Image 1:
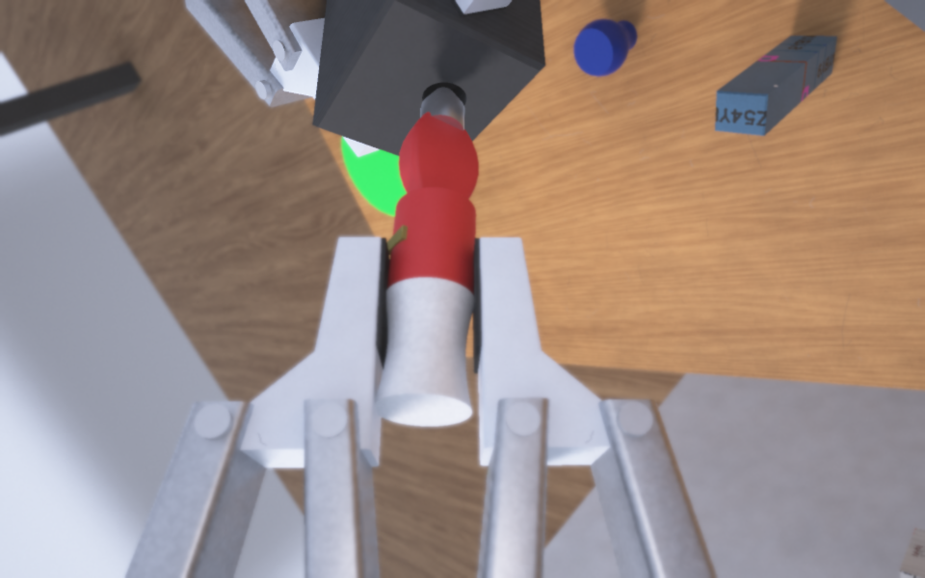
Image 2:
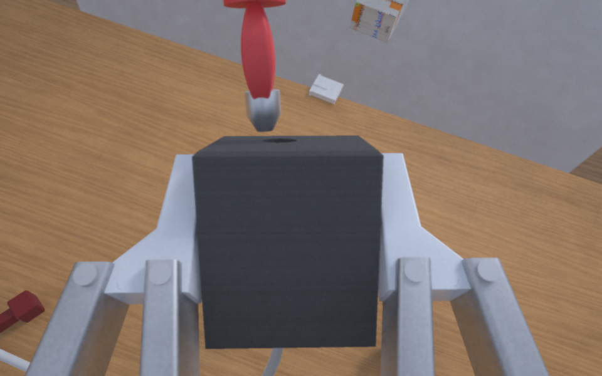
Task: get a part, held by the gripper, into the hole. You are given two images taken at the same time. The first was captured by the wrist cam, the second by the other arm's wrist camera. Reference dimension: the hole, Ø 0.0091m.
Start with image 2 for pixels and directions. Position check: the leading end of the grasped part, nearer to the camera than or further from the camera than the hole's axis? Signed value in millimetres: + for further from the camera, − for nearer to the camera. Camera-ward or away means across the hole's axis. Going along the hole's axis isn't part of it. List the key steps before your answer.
Image 2: tip at (265, 130), hole at (279, 140)
Image 1: tip at (443, 95), hole at (444, 98)
Let g be the gap along the axis, d the offset away from image 2's camera, and s the offset to the right in image 2
s ≈ -3.5 mm
In image 2 it looks 2.5 mm out along the axis: 0.99 g + 0.11 d = 2.5
In image 1 it looks -0.1 mm across the axis (right is positive): 0.9 d - 0.43 s = -0.1
Solving: g = 2.7 mm, d = -1.8 mm
Final answer: -1.8
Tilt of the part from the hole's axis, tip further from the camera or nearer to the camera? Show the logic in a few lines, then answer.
If it were straight, the part would be seen about 85° from end-on
It's seen about 81° from end-on
Its tail end leans 85 - 81 = 4° nearer to the camera, so its tip points further from the camera
Final answer: Further
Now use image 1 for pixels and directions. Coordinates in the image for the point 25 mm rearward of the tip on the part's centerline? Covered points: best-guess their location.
(437, 196)
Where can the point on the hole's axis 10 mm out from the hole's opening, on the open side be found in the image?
(444, 137)
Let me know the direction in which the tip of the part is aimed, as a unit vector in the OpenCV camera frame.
[0.03, -0.87, 0.49]
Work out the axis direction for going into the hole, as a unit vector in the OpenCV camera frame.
[-0.02, -0.91, 0.42]
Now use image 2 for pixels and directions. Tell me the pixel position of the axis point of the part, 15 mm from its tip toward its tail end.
(260, 67)
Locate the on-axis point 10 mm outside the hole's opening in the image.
(278, 100)
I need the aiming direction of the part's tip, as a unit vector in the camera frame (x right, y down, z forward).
[0.05, 0.95, 0.31]
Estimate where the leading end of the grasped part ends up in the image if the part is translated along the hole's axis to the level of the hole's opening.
(265, 141)
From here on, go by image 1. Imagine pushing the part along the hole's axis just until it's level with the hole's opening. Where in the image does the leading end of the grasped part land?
(444, 84)
